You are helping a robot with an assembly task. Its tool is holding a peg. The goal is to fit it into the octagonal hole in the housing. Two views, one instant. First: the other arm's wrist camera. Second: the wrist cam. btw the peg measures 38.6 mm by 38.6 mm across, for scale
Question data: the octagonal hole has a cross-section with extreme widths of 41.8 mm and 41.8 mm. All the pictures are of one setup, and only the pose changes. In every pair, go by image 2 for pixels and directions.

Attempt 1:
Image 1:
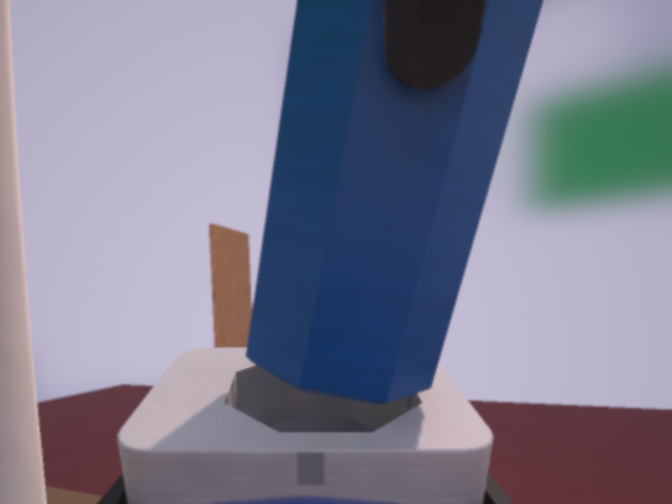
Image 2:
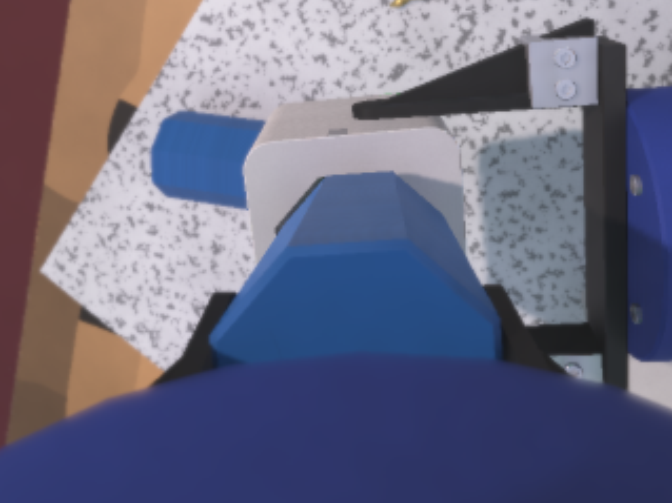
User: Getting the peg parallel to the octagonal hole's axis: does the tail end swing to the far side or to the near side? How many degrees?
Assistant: far side, 10°
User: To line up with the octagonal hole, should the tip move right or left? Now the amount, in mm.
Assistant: left, 1.3 mm
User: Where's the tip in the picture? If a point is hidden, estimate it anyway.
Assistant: [365, 251]
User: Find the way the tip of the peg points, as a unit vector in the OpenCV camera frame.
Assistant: [0.03, -0.03, 1.00]
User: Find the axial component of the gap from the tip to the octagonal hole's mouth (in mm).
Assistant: 5.9 mm

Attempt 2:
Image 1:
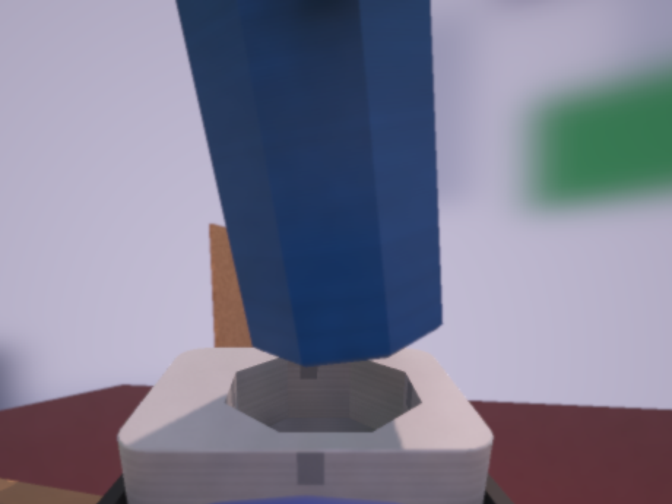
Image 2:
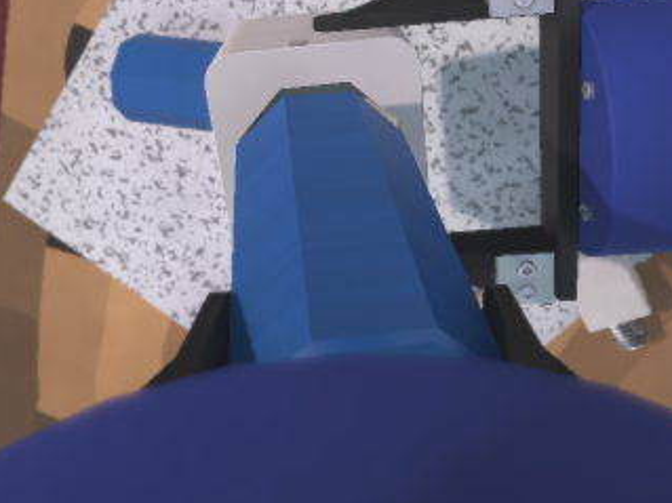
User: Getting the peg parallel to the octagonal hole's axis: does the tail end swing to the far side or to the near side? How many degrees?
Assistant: near side, 9°
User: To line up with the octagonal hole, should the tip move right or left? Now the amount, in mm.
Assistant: right, 0.6 mm
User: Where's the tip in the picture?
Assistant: [321, 165]
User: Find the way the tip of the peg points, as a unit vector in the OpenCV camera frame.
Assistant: [-0.14, -0.44, 0.89]
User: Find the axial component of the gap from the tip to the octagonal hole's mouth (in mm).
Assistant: 14.0 mm

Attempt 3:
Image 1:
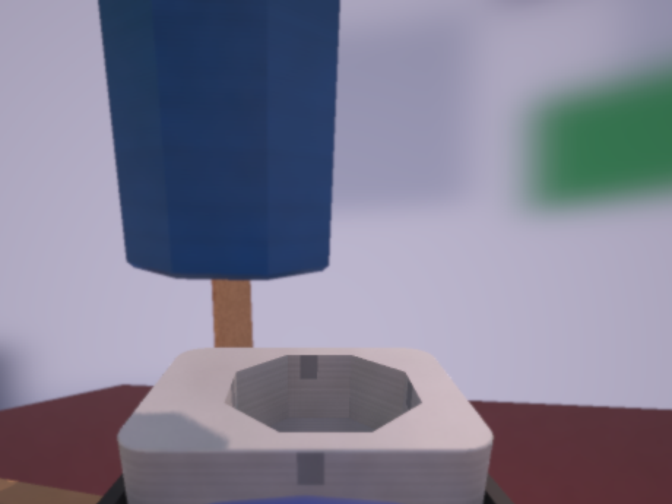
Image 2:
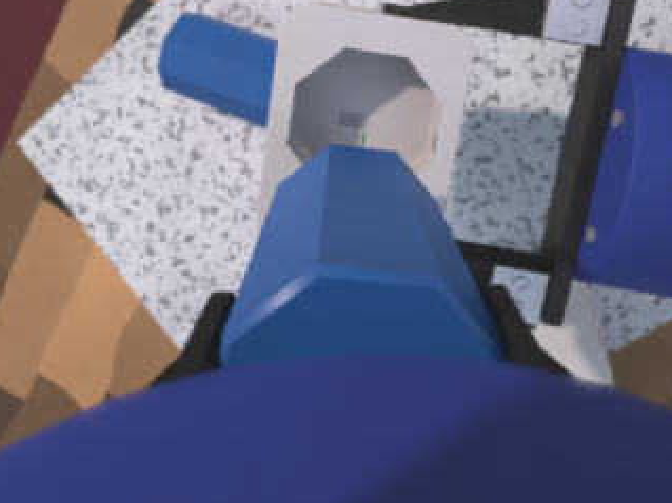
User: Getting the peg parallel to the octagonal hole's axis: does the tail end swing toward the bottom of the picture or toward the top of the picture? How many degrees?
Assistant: down, 1°
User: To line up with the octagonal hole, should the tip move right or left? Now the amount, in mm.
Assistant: right, 3.2 mm
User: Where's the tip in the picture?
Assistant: [354, 223]
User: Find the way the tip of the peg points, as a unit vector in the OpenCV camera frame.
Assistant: [-0.01, -0.16, 0.99]
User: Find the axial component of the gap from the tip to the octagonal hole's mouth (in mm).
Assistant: 27.8 mm

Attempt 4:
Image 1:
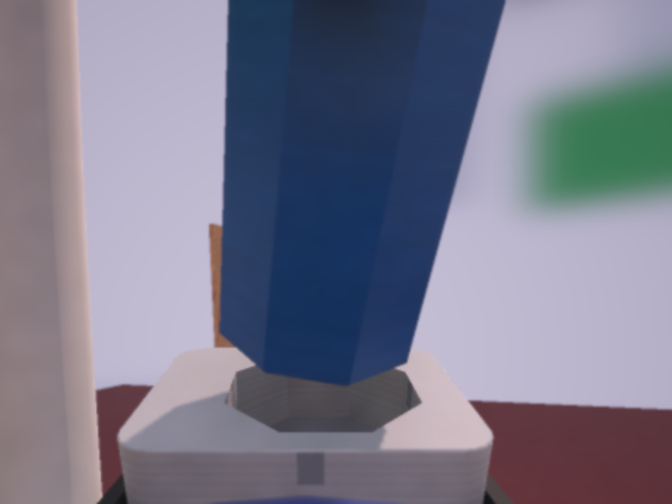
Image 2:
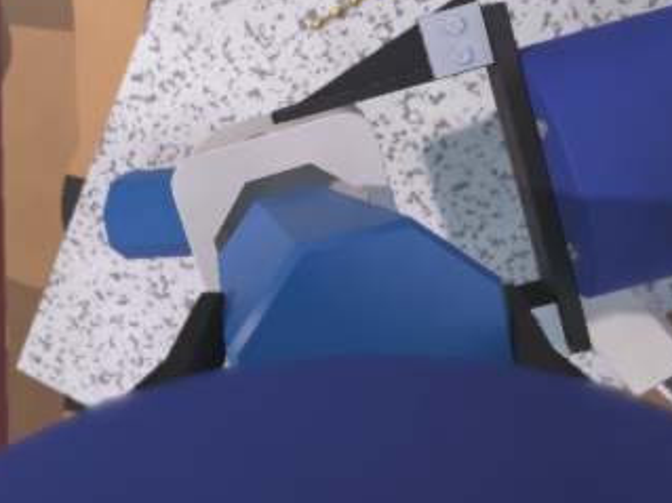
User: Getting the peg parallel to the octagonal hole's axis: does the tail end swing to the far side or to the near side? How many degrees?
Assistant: far side, 10°
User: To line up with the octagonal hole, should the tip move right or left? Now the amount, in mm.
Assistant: left, 0.5 mm
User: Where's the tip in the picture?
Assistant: [303, 270]
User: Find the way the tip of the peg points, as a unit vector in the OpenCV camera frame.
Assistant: [-0.22, 0.05, 0.97]
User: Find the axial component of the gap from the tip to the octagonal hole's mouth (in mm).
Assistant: 12.2 mm

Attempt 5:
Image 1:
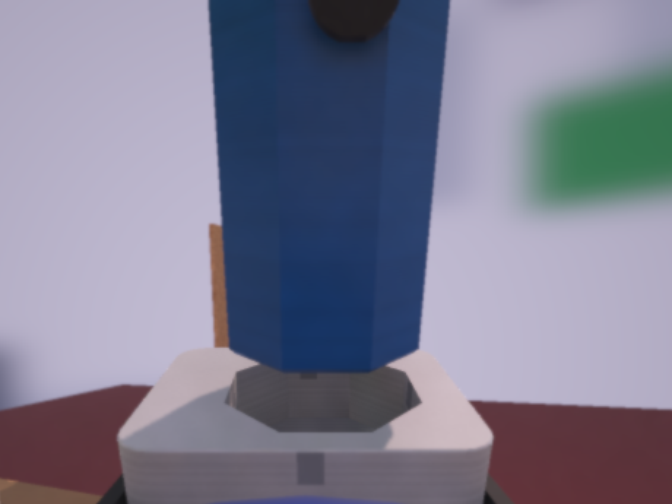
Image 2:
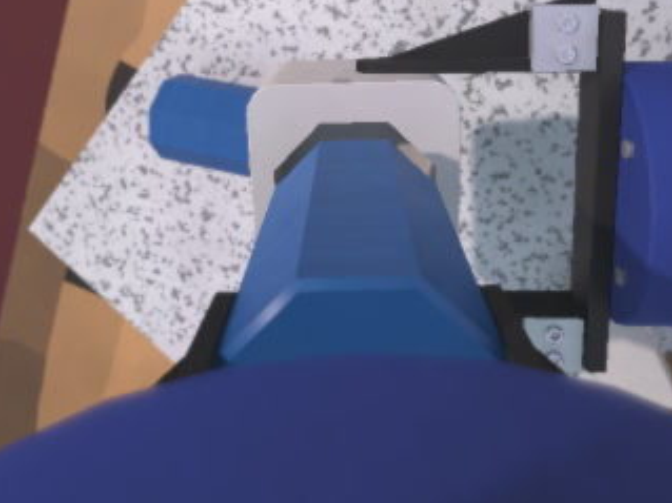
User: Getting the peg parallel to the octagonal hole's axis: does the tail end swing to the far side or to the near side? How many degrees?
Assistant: 0°
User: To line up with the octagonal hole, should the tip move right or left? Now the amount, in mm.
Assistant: 0.0 mm
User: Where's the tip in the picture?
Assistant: [356, 215]
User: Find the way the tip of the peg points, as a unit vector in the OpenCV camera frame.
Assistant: [-0.01, -0.20, 0.98]
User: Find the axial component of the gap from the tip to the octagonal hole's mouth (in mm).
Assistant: 10.6 mm

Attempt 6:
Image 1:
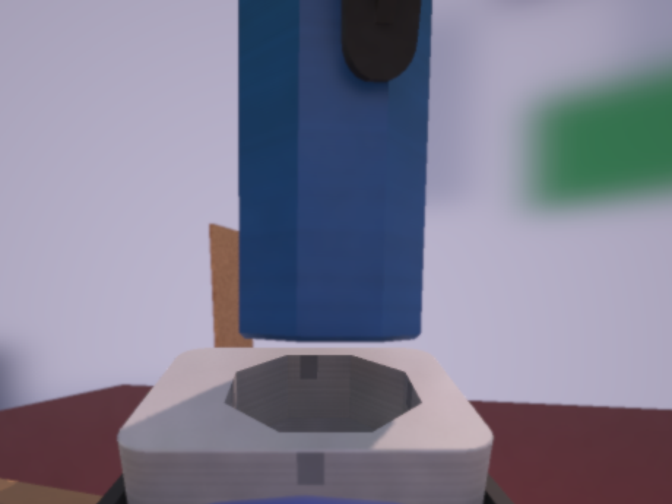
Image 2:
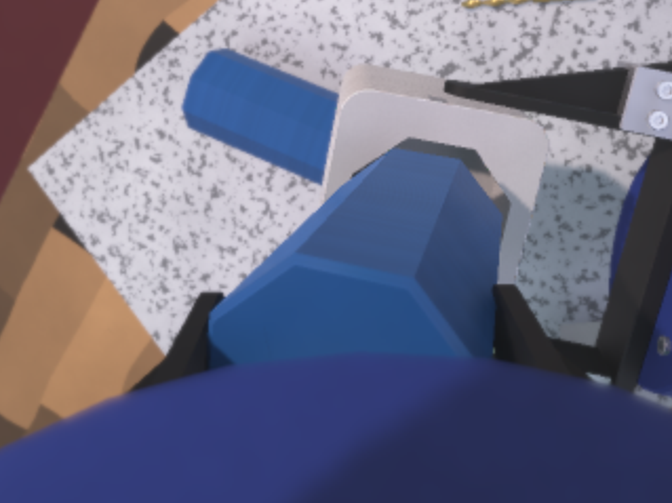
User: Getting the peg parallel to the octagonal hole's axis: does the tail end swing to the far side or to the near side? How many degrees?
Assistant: far side, 7°
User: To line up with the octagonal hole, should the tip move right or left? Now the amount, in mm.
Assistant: right, 2.7 mm
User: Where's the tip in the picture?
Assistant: [416, 229]
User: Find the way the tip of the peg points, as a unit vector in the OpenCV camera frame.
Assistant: [0.24, -0.14, 0.96]
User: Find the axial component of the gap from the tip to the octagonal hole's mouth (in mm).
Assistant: 10.7 mm
